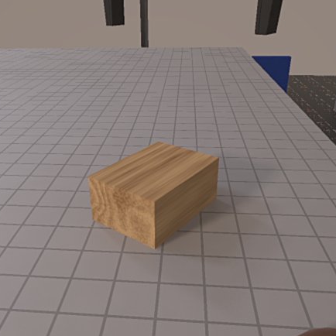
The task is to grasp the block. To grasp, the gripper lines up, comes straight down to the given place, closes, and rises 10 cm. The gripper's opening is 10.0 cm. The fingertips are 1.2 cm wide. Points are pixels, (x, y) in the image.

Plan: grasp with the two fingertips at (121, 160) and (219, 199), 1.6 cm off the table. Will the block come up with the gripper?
Yes
